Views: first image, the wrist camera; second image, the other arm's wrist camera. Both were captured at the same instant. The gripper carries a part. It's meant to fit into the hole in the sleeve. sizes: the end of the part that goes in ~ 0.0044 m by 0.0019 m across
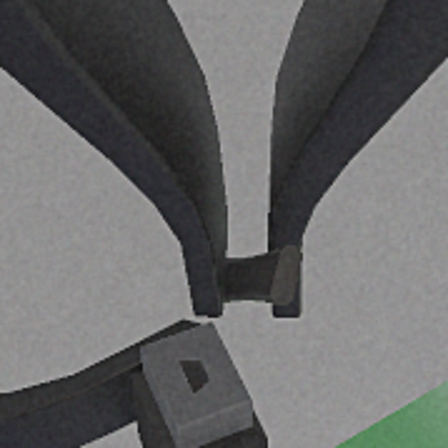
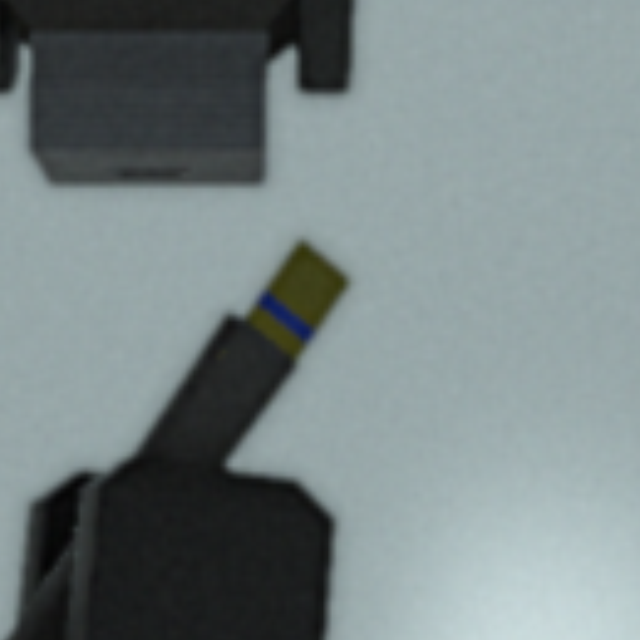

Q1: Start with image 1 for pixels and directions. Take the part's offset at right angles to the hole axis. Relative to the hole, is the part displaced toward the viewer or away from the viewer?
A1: Away from the viewer

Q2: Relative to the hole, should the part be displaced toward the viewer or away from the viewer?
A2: Toward the viewer

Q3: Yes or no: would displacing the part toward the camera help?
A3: Yes

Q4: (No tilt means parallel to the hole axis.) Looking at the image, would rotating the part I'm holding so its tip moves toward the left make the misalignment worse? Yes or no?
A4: Yes

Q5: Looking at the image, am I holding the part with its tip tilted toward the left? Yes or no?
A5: Yes

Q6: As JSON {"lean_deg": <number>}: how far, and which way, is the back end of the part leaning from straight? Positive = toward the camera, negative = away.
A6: {"lean_deg": 34}

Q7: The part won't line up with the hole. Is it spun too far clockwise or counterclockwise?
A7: It's spun 34° too far clockwise.

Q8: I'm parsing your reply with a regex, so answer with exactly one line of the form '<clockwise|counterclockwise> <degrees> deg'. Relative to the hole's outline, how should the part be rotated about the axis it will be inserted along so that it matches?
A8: counterclockwise 34 deg

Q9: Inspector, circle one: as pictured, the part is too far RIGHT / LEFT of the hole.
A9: Right
